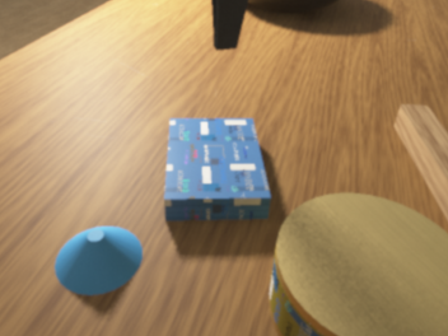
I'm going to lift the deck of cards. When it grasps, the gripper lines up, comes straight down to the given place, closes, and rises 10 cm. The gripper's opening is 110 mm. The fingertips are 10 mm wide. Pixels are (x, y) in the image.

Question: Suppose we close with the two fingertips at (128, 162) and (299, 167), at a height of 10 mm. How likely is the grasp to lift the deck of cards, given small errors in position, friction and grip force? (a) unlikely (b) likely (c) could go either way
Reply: b
